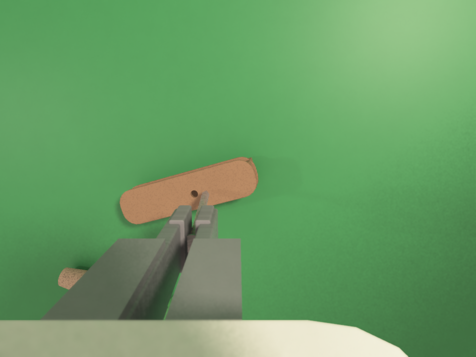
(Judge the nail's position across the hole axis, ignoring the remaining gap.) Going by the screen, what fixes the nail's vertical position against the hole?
Bring it lower

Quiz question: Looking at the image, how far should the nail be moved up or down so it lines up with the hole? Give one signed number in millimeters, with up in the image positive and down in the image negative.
-2.8 mm

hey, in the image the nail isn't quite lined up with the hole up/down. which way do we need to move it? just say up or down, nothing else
down

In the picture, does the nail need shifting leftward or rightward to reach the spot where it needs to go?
It needs shifting leftward.

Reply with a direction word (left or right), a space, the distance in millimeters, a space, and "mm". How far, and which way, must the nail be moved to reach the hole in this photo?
left 8.8 mm

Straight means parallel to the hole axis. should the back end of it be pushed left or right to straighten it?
left

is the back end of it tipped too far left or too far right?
right

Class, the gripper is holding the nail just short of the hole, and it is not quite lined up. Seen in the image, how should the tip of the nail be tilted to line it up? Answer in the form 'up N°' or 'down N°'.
down 6°

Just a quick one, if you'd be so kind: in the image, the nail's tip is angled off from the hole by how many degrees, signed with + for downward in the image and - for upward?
-6°
